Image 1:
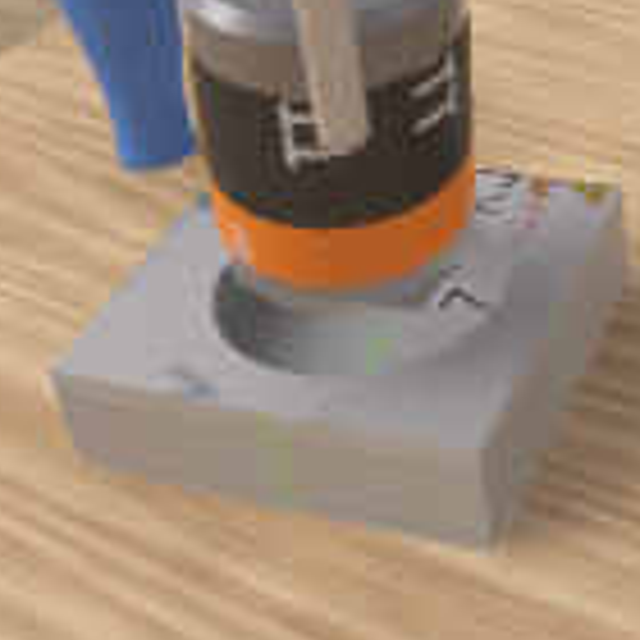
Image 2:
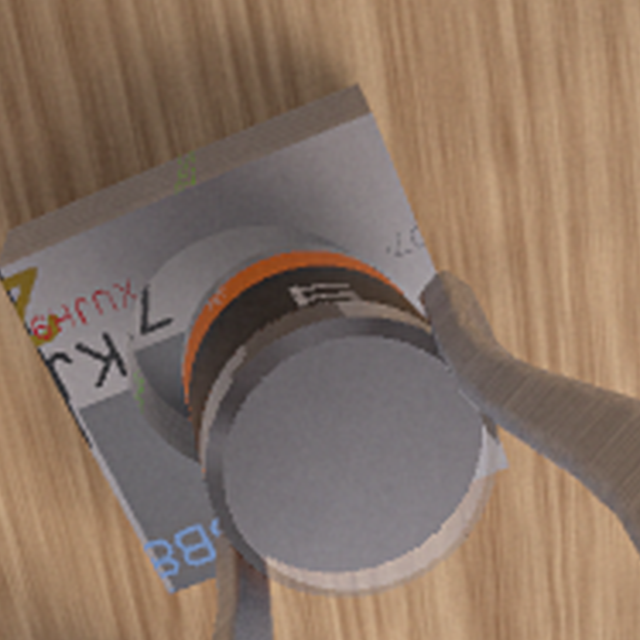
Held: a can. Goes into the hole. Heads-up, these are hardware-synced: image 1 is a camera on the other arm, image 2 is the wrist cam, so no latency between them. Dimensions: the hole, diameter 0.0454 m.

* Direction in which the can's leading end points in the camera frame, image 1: [-0.08, 0.72, 0.69]
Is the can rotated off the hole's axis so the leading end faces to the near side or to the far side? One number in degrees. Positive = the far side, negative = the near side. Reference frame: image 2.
9
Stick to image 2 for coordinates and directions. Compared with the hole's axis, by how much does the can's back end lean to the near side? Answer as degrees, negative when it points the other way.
9
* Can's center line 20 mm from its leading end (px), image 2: (320, 396)
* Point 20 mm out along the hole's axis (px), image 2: (269, 411)
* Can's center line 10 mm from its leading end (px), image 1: (342, 178)
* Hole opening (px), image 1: (358, 280)
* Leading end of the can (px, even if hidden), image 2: (299, 358)
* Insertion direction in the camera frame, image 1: [0.01, 0.82, 0.57]
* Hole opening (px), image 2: (263, 356)
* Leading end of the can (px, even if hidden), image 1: (348, 231)
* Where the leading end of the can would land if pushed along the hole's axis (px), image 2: (293, 321)
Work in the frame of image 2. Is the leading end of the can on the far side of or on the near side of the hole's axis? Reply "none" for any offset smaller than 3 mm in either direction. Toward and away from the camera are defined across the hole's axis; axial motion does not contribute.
Near side
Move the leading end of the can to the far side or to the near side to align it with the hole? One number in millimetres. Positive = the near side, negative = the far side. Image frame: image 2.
-5.3
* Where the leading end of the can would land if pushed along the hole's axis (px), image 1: (362, 311)
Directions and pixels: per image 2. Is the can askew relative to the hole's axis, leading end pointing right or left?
Left
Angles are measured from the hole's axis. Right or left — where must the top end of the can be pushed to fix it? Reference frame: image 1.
It must be pushed to the left.
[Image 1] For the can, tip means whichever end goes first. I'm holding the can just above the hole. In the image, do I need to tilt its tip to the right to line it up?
Yes
